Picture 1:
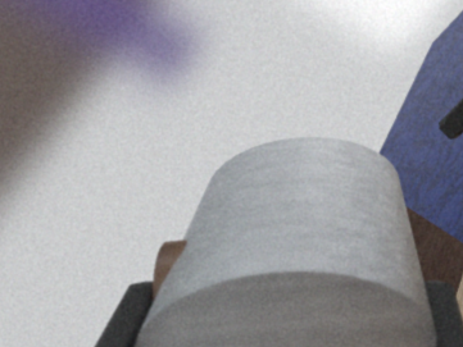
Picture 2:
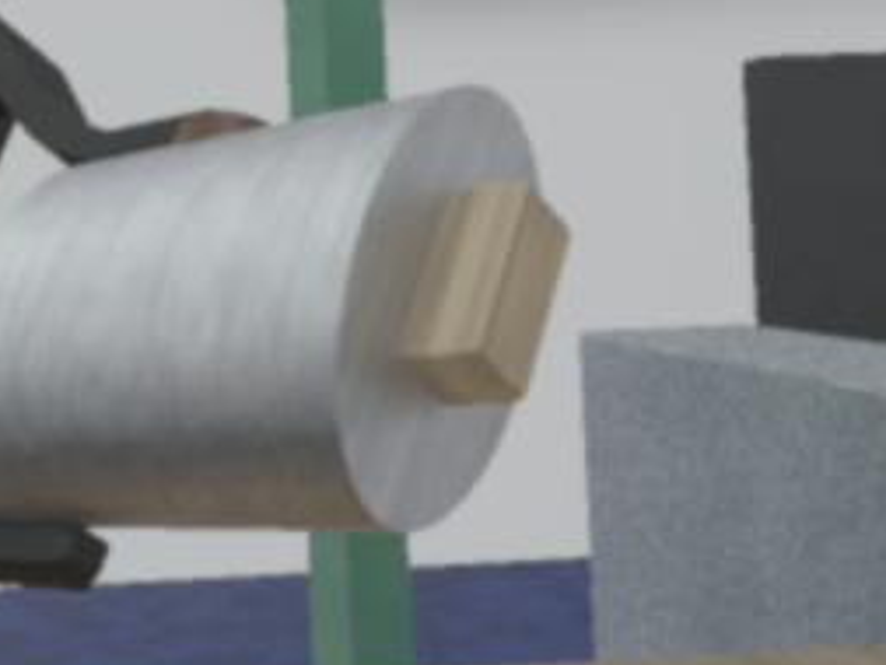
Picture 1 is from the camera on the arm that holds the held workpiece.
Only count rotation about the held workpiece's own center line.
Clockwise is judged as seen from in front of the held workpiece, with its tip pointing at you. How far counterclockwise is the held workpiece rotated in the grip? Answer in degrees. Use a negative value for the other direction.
-4
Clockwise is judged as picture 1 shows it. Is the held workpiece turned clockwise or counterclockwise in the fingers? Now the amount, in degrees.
counterclockwise, 4°
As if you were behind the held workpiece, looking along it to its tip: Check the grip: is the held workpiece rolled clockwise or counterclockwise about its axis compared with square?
counterclockwise
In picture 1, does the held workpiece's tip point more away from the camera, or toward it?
away
